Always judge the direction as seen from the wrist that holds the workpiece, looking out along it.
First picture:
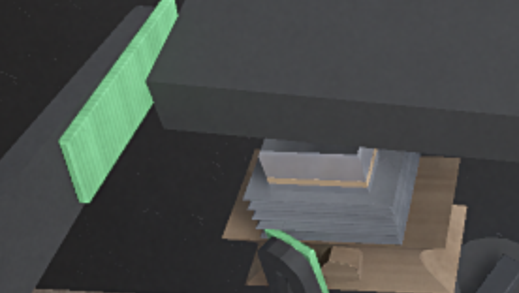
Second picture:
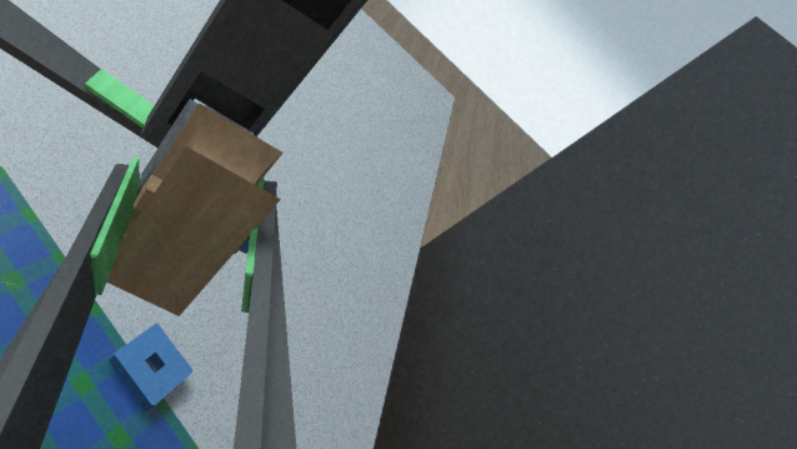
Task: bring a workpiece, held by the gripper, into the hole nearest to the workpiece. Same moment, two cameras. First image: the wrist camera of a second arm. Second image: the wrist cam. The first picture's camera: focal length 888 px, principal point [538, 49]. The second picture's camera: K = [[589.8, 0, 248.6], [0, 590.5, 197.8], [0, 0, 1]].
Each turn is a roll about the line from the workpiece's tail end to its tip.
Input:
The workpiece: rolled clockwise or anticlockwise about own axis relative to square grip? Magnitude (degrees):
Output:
clockwise, 28 degrees
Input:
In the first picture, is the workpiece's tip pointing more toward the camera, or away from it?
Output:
toward
